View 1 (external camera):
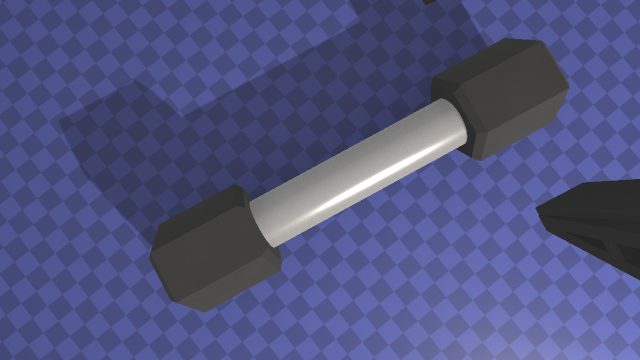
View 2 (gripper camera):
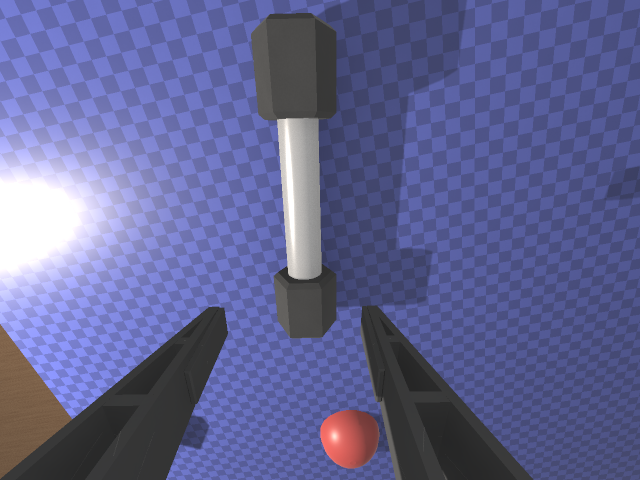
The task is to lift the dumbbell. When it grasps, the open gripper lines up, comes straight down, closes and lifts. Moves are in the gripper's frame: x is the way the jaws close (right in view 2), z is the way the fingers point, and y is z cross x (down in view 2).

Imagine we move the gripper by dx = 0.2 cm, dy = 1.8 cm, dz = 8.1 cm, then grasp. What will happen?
It swings in the fingers, since they grip too far from its center of mass.

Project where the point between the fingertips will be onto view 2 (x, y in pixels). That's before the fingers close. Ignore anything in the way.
(305, 269)

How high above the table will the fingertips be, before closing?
1.7 cm
